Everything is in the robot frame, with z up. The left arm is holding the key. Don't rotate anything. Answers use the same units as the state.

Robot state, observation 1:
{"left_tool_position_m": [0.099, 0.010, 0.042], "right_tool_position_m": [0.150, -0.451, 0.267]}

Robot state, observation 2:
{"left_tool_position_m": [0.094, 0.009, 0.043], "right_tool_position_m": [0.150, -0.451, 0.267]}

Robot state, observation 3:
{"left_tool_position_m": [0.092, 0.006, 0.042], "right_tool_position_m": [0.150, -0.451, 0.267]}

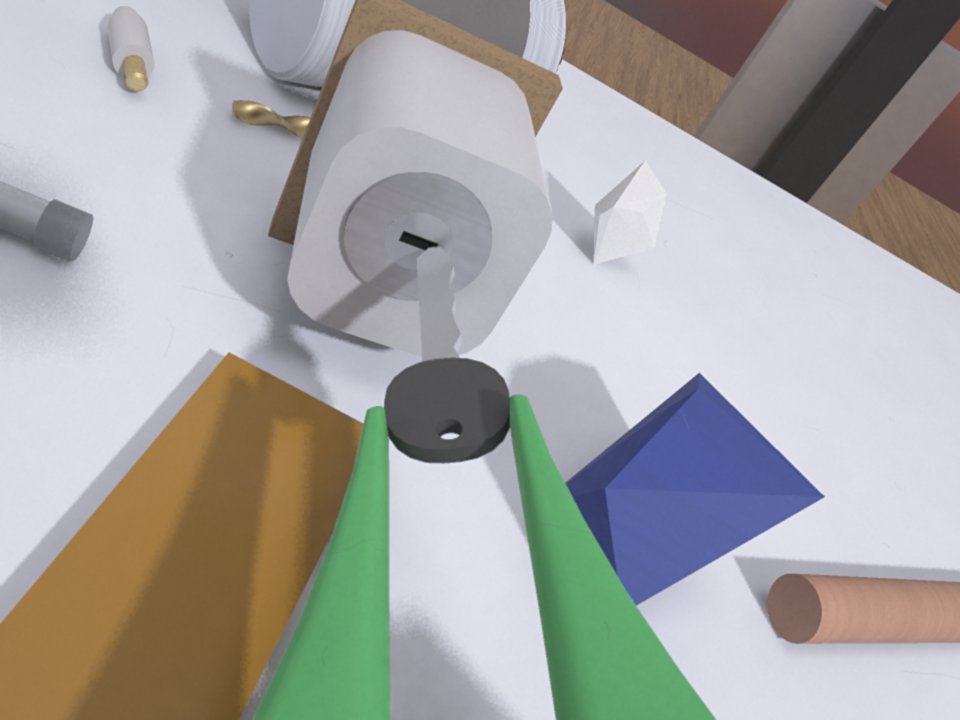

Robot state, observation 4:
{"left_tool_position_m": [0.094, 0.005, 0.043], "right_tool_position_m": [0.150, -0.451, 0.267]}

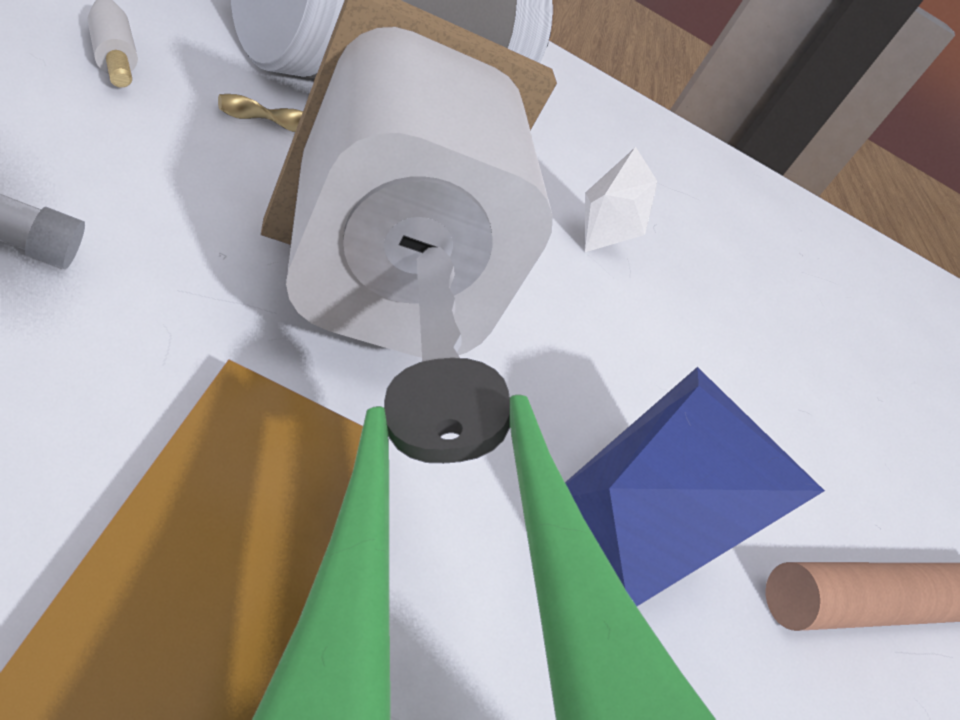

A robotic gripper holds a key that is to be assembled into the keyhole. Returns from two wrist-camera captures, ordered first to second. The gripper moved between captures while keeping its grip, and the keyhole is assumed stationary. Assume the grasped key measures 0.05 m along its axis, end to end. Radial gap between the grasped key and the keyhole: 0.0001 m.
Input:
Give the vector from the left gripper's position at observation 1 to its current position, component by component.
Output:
[-0.005, -0.005, 0.001]
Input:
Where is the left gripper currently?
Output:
[0.094, 0.005, 0.043]
